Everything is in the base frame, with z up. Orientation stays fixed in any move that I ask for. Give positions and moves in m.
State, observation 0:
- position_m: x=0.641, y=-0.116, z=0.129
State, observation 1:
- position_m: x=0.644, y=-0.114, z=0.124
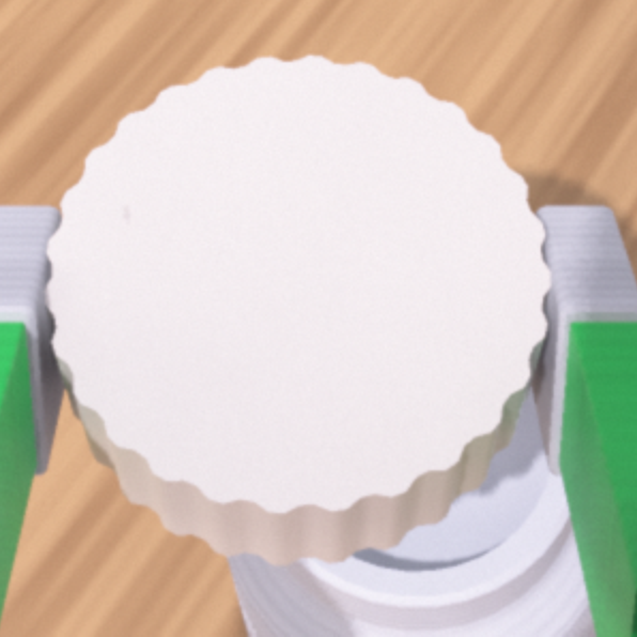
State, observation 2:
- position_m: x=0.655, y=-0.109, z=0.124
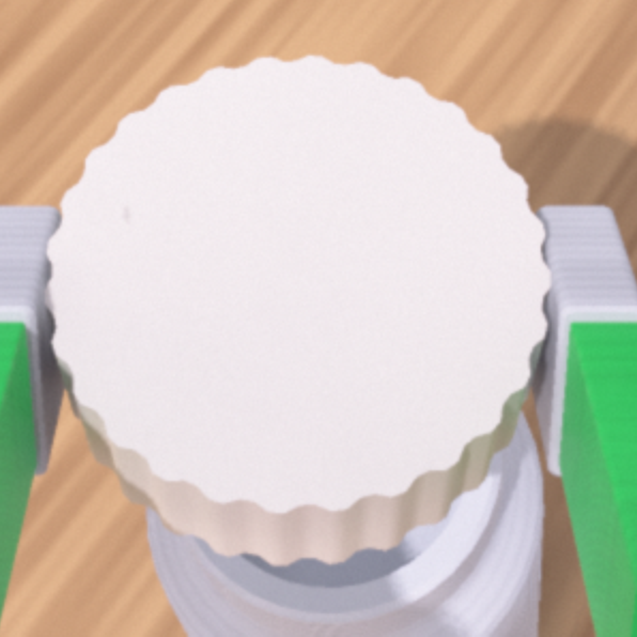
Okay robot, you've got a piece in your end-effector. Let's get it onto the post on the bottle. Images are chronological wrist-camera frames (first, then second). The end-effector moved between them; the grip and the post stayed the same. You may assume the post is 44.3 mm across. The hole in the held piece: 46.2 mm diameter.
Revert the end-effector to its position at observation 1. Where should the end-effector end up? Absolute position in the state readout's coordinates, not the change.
x=0.644, y=-0.114, z=0.124
